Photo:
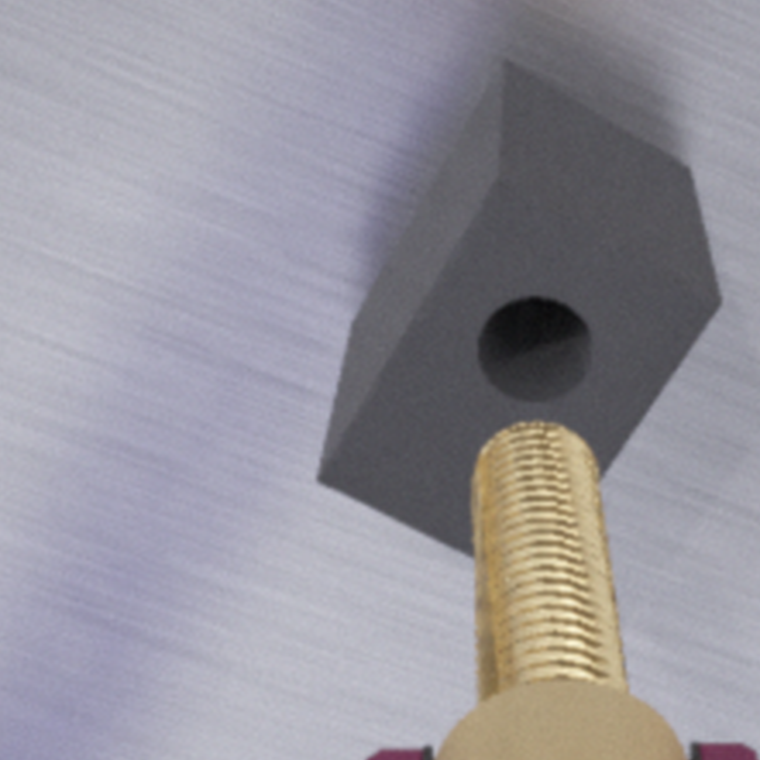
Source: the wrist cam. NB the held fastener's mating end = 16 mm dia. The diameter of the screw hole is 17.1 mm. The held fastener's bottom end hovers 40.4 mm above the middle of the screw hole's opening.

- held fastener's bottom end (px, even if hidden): (535, 474)
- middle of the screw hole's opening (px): (535, 350)
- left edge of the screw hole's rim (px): (477, 350)
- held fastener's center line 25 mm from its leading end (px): (543, 579)
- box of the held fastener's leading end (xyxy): [478, 423, 592, 524]
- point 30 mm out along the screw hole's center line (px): (535, 445)
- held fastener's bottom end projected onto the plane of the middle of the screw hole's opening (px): (535, 342)
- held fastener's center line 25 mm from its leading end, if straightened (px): (535, 579)
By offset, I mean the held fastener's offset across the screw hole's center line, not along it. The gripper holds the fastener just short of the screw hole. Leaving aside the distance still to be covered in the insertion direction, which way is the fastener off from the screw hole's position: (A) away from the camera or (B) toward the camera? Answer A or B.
B
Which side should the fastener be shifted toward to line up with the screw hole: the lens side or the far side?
the far side
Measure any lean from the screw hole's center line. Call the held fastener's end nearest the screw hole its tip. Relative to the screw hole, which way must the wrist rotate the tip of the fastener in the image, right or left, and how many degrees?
Right, 2 degrees
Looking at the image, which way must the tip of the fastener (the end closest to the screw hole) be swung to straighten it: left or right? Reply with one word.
right
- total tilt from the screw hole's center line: 2°
